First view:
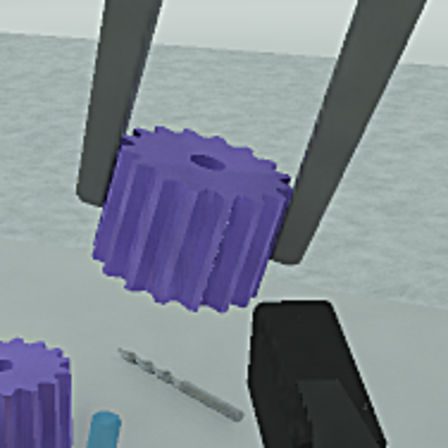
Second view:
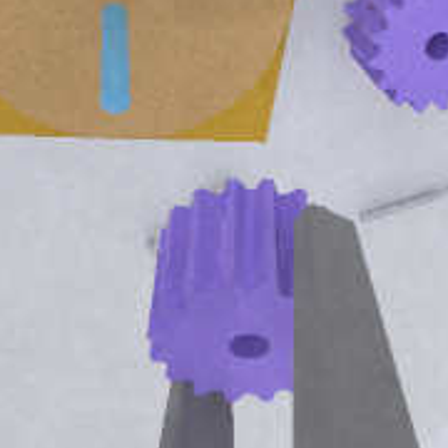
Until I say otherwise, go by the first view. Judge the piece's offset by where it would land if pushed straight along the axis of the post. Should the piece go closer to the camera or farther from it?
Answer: Closer
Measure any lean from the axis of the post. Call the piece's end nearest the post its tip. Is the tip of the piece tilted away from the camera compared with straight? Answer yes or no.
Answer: yes
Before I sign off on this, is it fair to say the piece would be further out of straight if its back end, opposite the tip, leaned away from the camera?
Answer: No
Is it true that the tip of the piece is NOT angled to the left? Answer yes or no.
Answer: no
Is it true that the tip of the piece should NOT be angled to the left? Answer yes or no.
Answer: yes
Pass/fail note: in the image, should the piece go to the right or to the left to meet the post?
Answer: To the left
